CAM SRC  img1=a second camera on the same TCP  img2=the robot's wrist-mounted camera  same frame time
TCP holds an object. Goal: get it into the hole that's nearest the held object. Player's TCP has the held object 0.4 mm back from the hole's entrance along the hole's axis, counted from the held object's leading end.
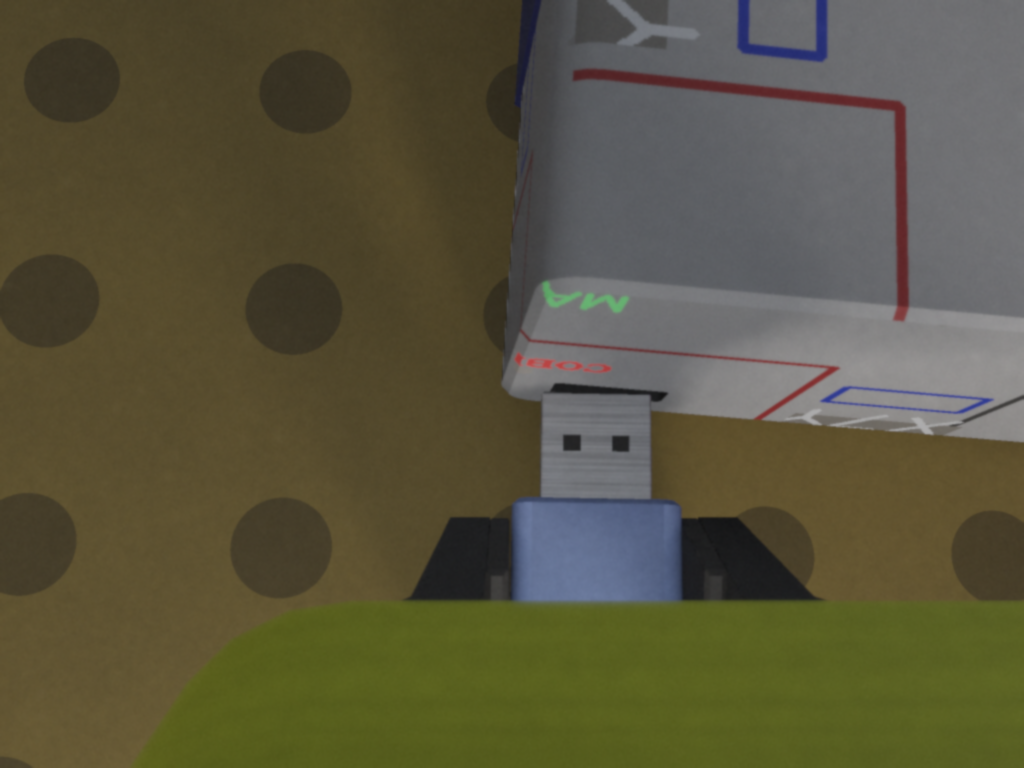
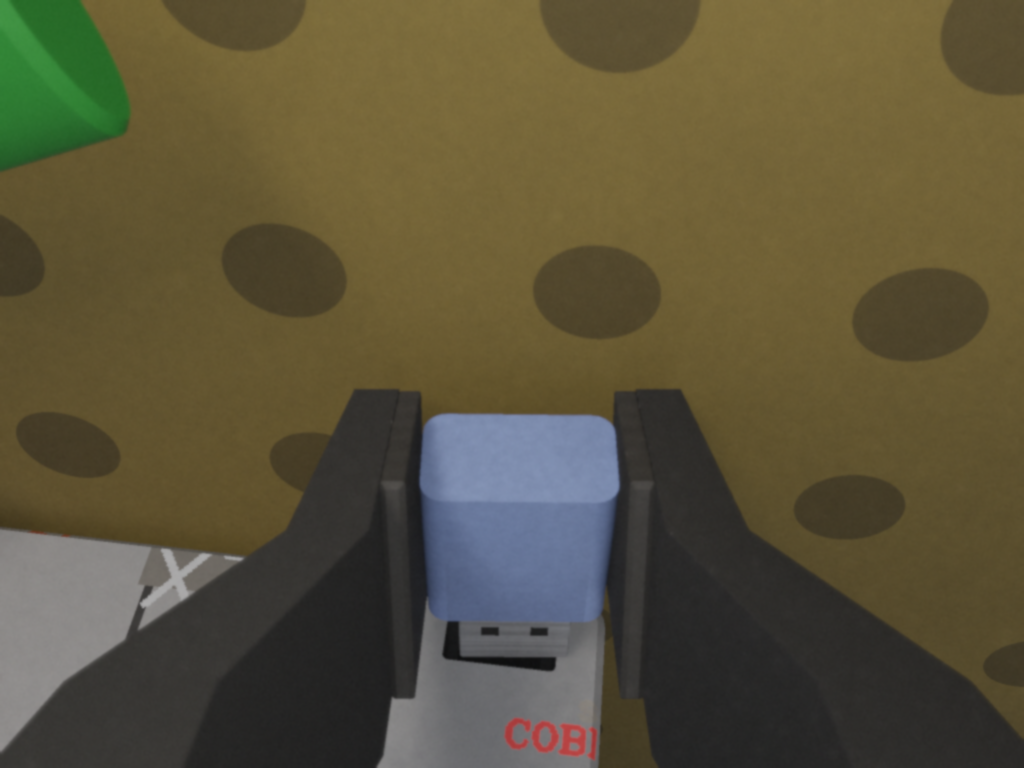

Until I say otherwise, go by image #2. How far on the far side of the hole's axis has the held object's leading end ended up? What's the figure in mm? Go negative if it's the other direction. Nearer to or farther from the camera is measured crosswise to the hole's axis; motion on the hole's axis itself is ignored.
0.5

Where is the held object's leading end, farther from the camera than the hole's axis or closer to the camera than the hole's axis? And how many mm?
Farther, 0.5 mm

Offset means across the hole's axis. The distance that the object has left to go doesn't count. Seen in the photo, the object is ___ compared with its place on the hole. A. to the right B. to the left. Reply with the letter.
A

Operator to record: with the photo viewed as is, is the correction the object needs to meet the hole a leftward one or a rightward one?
Leftward

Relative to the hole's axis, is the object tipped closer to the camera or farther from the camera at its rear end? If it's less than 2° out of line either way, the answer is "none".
none

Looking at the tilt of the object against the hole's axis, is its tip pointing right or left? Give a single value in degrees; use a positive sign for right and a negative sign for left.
3

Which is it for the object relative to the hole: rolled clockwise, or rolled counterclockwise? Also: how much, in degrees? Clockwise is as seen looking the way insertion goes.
Counterclockwise, 6°
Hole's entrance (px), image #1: (608, 392)
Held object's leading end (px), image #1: (595, 396)
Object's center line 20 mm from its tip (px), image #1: (594, 577)
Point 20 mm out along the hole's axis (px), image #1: (599, 573)
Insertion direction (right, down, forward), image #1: [0.07, -0.97, 0.24]
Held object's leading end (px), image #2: (513, 639)
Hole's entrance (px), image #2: (500, 644)
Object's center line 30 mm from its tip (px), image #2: (518, 475)
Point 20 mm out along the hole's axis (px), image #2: (511, 544)
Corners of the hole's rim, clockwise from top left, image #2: (447, 617), (558, 630), (555, 672), (441, 658)
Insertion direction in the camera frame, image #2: [-0.07, 0.67, 0.74]
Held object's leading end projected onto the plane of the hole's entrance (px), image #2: (513, 641)
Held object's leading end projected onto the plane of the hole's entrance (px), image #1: (595, 392)

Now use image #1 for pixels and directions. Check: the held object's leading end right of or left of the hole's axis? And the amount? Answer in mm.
Left, 1.5 mm

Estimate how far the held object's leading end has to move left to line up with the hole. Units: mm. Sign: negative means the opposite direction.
-1.5
